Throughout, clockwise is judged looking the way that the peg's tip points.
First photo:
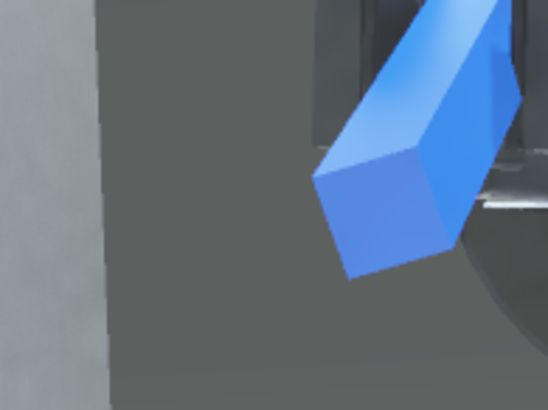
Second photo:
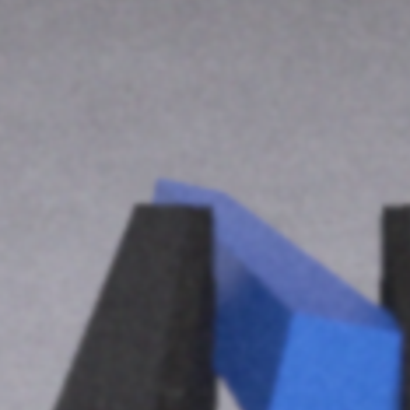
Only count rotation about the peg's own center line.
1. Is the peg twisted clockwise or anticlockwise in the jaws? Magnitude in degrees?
Clockwise, 14°

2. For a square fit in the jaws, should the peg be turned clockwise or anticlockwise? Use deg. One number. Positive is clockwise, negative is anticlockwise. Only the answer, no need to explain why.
-14
